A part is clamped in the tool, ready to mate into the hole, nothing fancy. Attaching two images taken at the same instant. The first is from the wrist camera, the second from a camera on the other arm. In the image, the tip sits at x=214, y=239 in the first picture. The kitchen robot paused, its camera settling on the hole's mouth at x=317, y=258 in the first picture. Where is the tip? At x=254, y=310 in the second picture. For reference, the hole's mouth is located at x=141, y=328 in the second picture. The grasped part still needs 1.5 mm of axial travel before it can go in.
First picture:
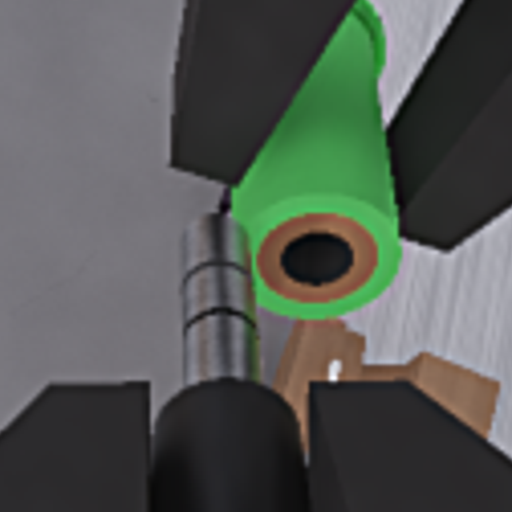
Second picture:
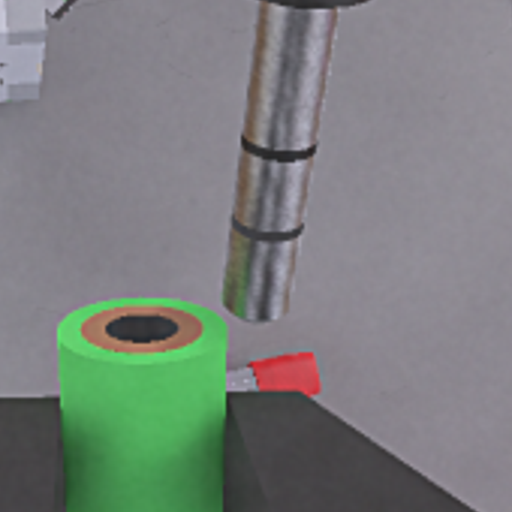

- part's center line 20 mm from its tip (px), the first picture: x=221, y=364
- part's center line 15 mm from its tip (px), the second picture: x=276, y=161
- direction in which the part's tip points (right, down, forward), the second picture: [-0.04, 0.79, 0.61]
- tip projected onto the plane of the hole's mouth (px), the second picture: x=253, y=324
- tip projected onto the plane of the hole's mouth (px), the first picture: x=214, y=228
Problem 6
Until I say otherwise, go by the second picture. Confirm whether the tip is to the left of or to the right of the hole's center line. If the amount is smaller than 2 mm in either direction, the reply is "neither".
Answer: right
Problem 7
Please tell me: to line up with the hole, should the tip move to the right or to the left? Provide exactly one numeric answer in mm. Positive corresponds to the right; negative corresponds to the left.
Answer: -10
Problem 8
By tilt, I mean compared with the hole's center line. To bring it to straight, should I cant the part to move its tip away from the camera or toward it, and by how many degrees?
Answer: Tip toward the camera, 11°
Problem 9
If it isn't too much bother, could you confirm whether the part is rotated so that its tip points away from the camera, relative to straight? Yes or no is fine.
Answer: Yes
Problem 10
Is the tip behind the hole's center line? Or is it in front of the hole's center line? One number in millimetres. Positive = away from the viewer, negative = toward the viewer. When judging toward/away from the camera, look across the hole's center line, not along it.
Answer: 1
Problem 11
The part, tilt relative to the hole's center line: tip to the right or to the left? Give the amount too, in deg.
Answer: 5° left
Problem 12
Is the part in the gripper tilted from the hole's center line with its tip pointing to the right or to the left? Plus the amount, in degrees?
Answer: 5° left
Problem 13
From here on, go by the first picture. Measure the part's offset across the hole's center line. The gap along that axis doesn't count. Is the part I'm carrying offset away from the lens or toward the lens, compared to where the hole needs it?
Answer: It's offset toward the lens.
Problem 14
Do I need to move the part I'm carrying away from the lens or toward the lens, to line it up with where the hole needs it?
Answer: I need to move it away from the lens.
